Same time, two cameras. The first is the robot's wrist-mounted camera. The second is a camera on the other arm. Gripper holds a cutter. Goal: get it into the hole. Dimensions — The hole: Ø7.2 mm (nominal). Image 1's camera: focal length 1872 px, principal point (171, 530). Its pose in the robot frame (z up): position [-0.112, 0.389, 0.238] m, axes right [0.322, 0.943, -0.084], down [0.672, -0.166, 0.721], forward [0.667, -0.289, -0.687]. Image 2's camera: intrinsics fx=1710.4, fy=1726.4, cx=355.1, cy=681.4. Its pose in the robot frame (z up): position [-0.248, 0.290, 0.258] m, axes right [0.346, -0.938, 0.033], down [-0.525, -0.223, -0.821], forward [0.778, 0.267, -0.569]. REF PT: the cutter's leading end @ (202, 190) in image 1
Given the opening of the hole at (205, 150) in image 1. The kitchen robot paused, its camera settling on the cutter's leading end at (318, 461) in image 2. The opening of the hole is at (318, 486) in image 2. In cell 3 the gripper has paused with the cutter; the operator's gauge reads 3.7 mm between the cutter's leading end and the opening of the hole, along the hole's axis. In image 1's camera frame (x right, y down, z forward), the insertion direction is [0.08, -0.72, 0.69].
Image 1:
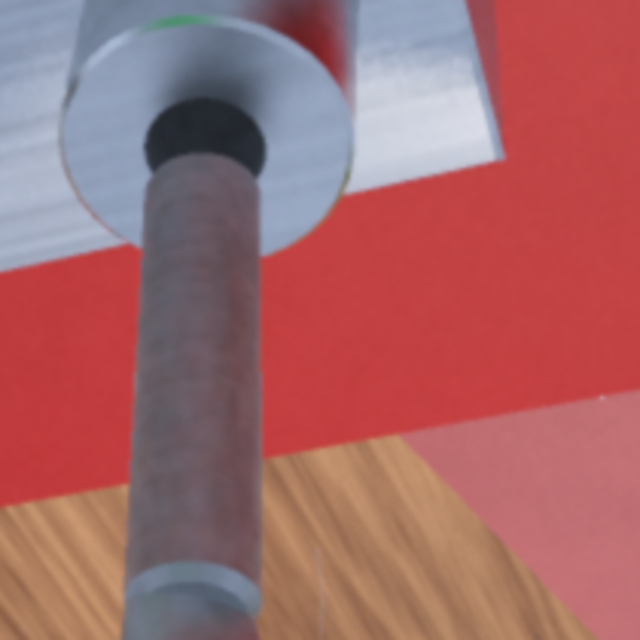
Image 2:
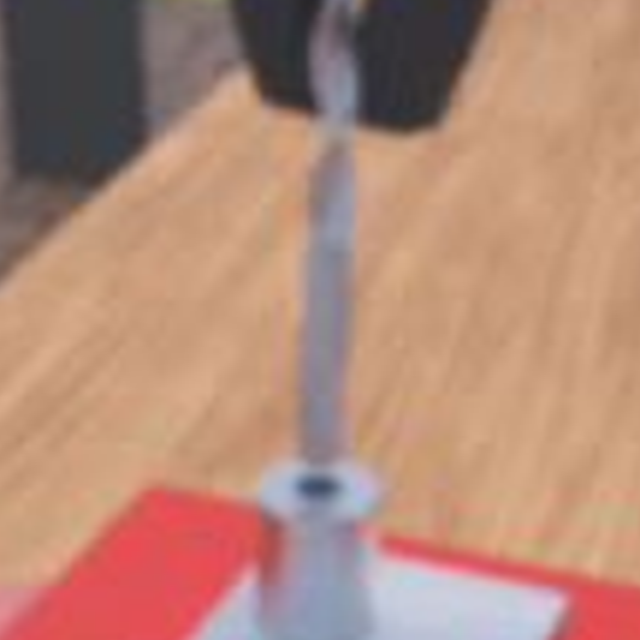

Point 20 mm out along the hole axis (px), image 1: (177, 378)
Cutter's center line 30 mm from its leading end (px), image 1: (191, 623)
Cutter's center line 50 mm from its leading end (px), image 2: (338, 73)
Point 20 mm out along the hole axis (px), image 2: (321, 349)
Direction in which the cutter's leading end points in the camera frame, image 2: [-0.06, 0.88, 0.47]
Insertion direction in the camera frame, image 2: [-0.03, 0.82, 0.57]
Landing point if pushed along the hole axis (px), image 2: (318, 485)
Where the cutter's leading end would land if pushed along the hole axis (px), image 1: (207, 152)

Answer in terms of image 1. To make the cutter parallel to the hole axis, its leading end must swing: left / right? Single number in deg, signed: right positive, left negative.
3.7

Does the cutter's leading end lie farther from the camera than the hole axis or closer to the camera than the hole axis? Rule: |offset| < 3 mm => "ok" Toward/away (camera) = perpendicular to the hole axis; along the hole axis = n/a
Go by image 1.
ok

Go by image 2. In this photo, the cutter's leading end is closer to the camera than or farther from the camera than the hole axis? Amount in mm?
0 mm

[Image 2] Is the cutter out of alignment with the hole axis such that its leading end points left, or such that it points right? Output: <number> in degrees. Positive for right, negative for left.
-1.5
